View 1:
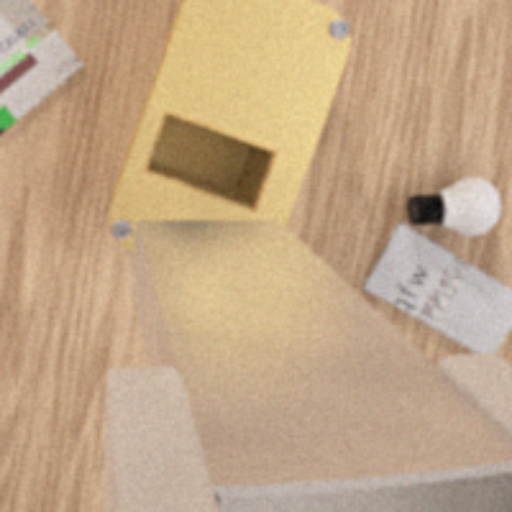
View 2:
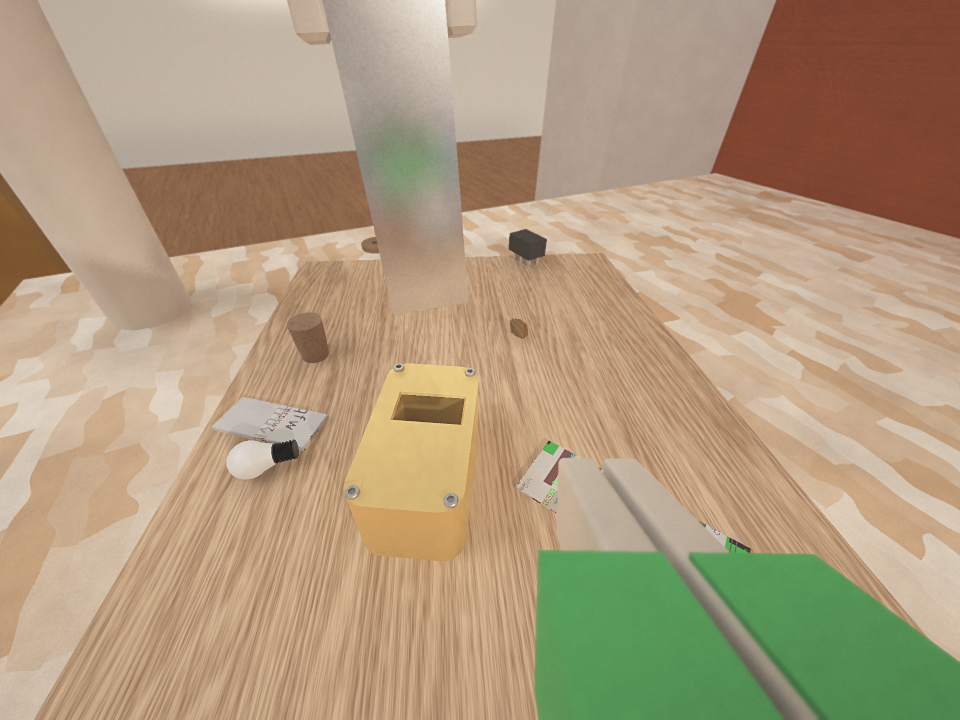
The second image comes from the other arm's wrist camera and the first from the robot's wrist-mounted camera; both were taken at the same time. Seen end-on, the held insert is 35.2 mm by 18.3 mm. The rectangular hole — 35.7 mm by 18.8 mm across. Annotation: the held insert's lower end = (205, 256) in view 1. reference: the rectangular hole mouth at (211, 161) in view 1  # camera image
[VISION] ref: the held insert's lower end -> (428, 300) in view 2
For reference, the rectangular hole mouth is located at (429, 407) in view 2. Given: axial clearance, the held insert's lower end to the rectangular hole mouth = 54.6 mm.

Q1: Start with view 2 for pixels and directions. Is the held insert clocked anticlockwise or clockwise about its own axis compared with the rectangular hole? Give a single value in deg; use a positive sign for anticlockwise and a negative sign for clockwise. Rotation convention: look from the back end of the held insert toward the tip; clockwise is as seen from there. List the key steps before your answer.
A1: Across its tip, its midline runs from (393, 306) to (462, 294)
Matched to the rectangular hole, that would run from (394, 300) to (463, 300)
So it's rolled about 19° anticlockwise
=> 19
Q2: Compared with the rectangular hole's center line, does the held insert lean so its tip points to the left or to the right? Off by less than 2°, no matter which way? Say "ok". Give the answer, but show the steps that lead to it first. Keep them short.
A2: Tip at (428, 300)
50 mm back along its center line: (412, 190)
If it were straight, that would be at (419, 191)
The difference has a component of 7.7 px to the left
At about 2.54 px/mm, that's 7.7 / 2.54 = 3.0 mm
Its back end leans asin(3.0 / 50) = 3° that way, so its tip points to the right
=> right
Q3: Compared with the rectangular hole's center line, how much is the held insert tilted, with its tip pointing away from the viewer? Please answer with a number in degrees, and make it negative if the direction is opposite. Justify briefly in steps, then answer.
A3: If it were straight, the held insert would be seen about 59° from end-on
It's seen about 61° from end-on
Its back end leans 61 - 59 = 2° away from the viewer, so its tip points toward the viewer
=> -2
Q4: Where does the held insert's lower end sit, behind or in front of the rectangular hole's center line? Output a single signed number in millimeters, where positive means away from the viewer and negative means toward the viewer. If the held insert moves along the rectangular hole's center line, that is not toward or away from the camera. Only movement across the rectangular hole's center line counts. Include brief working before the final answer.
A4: Tip at (428, 300), rectangular hole at (429, 407)
Gap along the axis ≈ 54.6 mm
Pushed straight in, it lands at (435, 382)
Its miss has a component of 24.0 px away from the viewer
Scale that way ≈ 1.27 px/mm
Offset = 24.0 / 1.27 = 18.9 mm
=> 18.9
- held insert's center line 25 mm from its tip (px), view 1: (222, 285)
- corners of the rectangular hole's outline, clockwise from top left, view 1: (167, 113), (274, 152), (253, 209), (146, 170)
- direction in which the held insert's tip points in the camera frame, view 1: [0.02, -0.13, 0.99]
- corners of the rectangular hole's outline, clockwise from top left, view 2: (401, 392), (464, 397), (460, 423), (392, 418)
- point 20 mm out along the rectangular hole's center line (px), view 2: (427, 380)
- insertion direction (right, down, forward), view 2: [-0.02, 0.77, 0.64]
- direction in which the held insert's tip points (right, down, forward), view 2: [0.05, 0.78, 0.62]
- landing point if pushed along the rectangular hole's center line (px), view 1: (189, 219)
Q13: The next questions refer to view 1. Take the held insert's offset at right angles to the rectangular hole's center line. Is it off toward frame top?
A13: No
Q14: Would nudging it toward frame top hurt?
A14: No
